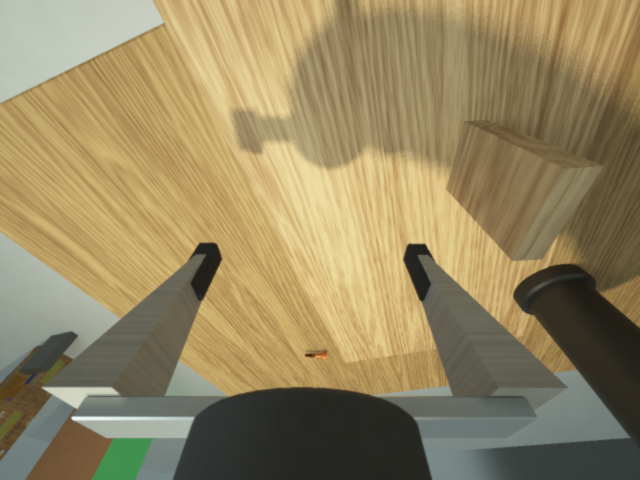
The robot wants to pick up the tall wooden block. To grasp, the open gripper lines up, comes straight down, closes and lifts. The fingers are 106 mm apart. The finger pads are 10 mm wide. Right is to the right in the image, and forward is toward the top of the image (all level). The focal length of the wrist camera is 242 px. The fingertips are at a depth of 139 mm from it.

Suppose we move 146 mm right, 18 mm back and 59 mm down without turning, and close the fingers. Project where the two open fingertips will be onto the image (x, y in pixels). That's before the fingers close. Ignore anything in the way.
(428, 221) and (558, 221)

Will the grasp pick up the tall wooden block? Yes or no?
Yes

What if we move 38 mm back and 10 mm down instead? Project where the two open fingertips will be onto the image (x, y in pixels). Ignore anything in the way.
(238, 283) and (389, 283)

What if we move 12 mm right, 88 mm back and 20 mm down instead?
(267, 314) and (390, 314)

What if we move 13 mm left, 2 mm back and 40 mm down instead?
(221, 216) and (370, 217)

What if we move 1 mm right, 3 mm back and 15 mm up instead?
(214, 273) and (413, 274)
